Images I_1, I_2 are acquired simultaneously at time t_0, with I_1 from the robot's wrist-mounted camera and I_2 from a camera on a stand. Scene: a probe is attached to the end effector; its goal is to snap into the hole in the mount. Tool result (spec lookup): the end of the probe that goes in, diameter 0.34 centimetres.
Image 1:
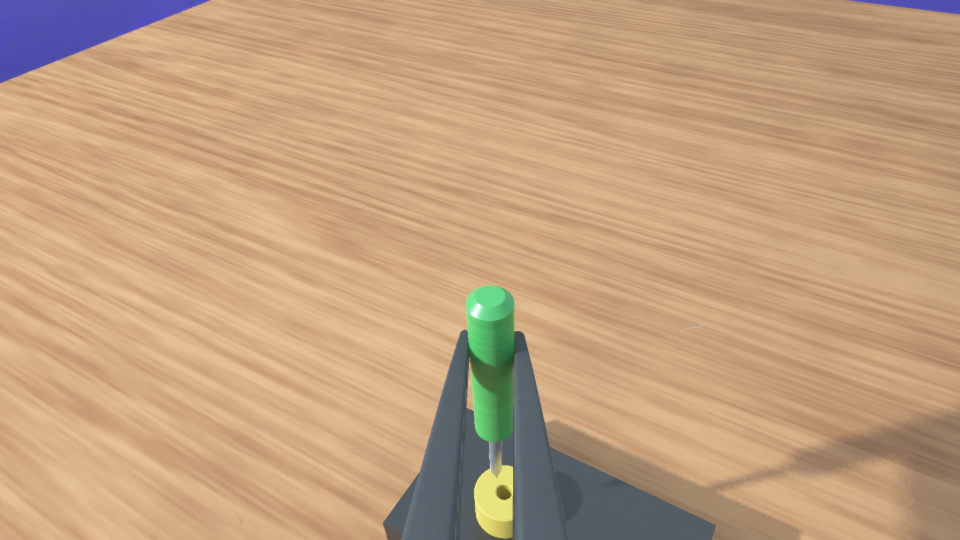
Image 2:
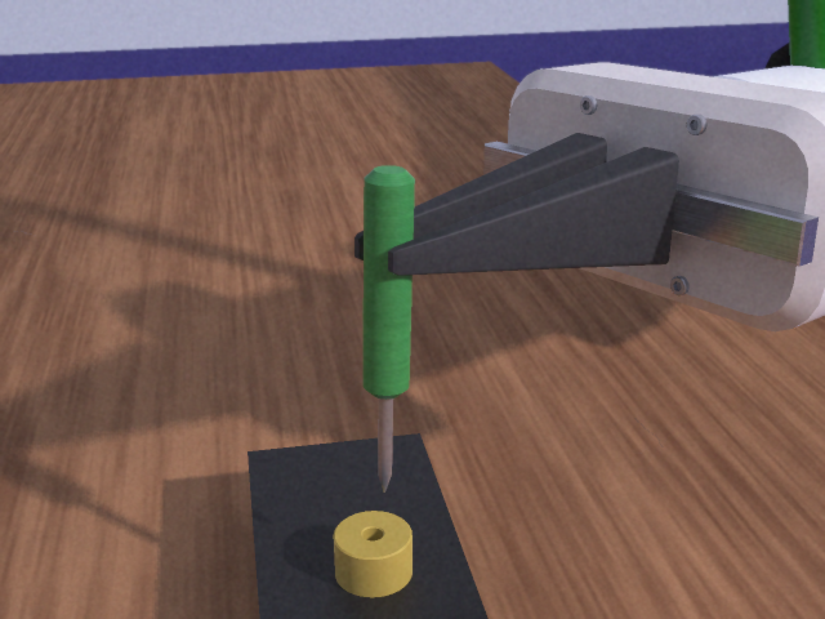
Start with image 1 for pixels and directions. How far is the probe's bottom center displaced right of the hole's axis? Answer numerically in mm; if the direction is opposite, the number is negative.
-2.3
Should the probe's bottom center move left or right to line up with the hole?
right
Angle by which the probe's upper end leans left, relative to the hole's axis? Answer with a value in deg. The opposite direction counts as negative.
0.1
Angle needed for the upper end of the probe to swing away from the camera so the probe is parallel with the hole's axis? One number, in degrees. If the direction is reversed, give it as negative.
2.3
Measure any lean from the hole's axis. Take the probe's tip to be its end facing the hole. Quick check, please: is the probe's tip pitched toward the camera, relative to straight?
No
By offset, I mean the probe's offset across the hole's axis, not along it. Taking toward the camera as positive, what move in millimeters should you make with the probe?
-2.0 mm
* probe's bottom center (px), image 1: [496, 477]
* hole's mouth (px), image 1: [504, 491]
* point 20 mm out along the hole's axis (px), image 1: [503, 456]
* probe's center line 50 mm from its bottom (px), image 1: [492, 375]
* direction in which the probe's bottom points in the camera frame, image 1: [0.04, 0.72, 0.69]
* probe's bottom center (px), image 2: [384, 492]
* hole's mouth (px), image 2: [372, 533]
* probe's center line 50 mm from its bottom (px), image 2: [387, 294]
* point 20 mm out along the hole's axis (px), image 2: [370, 462]
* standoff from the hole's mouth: 12.1 mm
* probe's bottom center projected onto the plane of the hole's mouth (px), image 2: [385, 534]
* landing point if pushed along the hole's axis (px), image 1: [497, 497]
